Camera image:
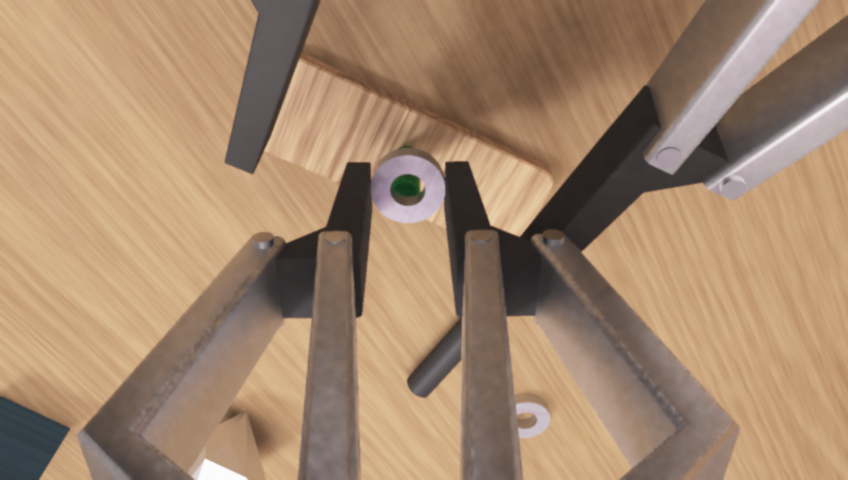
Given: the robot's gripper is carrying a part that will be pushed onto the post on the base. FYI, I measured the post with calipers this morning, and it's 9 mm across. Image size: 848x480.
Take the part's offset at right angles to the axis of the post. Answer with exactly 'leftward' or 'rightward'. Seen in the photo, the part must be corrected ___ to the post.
leftward

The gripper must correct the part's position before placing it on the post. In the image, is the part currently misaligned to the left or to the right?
To the right

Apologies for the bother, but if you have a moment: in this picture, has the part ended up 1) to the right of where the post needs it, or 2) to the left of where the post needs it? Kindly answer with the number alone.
1

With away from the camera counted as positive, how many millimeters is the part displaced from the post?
-6.3 mm

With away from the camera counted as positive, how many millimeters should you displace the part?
6.3 mm
